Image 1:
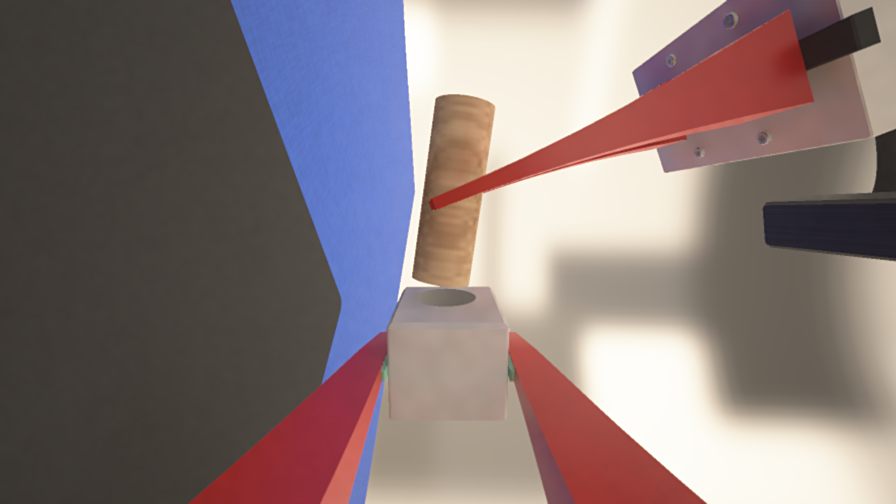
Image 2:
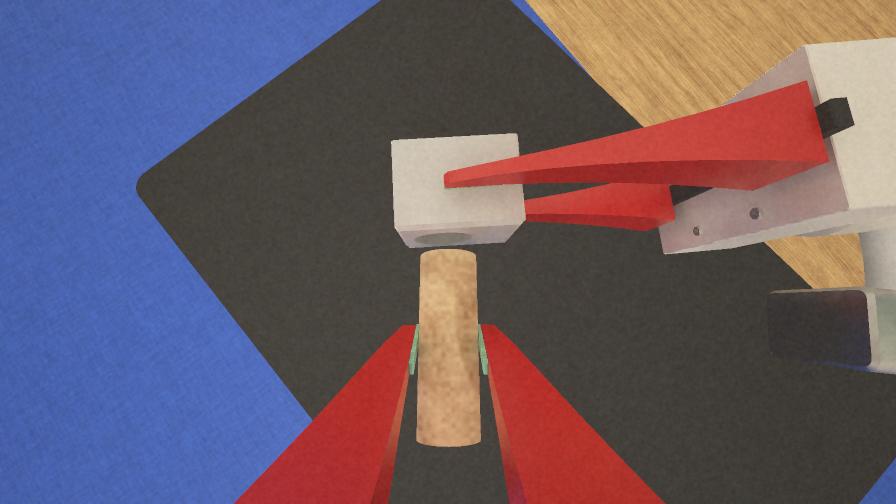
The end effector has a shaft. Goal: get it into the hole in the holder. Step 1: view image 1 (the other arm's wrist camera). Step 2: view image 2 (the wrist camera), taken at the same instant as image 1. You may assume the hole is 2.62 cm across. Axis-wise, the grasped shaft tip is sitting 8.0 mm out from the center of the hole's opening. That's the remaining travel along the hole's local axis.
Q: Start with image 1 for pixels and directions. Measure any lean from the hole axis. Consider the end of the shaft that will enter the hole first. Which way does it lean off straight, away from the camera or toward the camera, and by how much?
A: Toward the camera, 3.3°
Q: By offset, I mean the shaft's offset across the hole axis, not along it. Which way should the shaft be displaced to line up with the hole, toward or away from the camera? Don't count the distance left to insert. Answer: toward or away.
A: away
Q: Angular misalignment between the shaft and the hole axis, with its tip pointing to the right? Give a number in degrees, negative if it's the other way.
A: -8.1
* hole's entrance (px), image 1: [446, 296]
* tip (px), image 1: [440, 280]
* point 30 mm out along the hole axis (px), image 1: [445, 228]
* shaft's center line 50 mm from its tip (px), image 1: [457, 162]
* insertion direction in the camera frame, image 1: [0.00, 0.99, 0.16]
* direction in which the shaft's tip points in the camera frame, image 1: [-0.14, 0.98, 0.10]
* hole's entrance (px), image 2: [443, 238]
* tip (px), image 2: [448, 257]
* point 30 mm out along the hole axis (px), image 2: [447, 306]
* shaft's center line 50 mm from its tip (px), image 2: [448, 375]
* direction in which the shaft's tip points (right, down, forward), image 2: [0.00, -0.96, 0.30]
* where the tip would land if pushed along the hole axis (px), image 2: [447, 239]
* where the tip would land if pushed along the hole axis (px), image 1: [440, 298]
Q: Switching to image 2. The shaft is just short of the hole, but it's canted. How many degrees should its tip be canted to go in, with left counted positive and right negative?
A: +3.3°
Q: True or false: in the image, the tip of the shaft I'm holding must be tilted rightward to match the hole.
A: False
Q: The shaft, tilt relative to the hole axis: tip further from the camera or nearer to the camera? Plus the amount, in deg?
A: further, 8.1 degrees
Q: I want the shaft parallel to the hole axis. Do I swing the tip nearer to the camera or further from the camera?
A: nearer
